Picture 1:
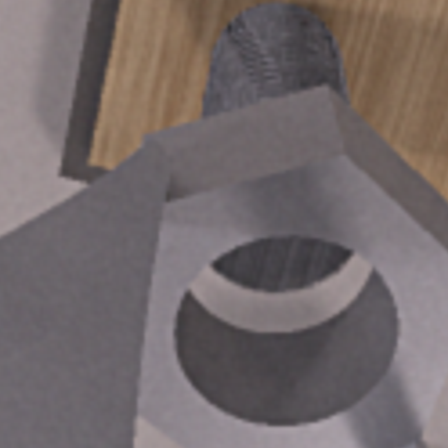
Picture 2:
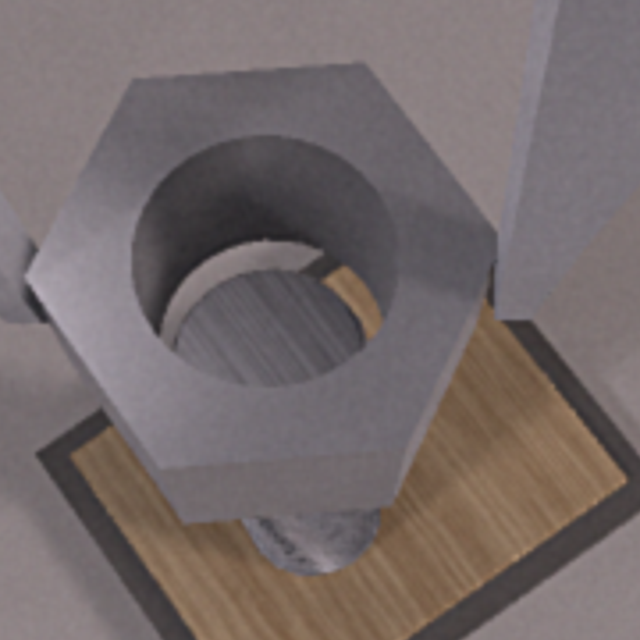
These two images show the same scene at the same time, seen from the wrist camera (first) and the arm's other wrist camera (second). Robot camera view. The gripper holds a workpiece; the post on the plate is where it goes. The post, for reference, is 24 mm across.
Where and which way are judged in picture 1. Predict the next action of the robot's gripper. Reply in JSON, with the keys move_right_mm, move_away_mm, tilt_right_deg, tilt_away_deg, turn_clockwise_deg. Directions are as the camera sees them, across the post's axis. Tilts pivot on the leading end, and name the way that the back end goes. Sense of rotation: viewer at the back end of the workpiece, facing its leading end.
{"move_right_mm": -0.1, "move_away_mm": -1.6, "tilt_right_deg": -3, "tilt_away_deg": -3, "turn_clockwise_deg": 0}
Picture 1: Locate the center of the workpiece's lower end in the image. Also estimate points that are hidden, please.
[277, 249]
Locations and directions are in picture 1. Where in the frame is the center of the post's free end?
[276, 217]
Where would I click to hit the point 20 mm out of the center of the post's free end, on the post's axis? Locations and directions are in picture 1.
[275, 286]
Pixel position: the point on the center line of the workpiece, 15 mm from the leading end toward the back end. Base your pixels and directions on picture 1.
[284, 310]
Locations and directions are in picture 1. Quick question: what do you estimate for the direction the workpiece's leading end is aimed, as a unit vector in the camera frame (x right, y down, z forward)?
[-0.05, -0.54, 0.84]
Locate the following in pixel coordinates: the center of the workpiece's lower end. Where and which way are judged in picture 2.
[273, 346]
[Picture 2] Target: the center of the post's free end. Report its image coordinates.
[267, 360]
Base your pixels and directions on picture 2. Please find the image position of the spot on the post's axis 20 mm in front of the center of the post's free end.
[243, 282]
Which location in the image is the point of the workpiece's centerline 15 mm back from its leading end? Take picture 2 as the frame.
[268, 285]
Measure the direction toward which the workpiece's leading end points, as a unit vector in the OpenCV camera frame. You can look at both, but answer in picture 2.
[-0.02, 0.16, 0.99]
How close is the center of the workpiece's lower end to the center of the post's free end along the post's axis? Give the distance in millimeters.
6.2 mm
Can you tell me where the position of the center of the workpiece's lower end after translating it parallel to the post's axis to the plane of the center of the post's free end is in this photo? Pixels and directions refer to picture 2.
[279, 367]
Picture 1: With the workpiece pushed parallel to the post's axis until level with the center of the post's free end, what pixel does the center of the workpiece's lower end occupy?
[277, 228]
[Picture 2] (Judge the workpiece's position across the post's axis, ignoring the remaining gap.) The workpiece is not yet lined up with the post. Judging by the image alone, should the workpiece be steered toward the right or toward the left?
Toward the left
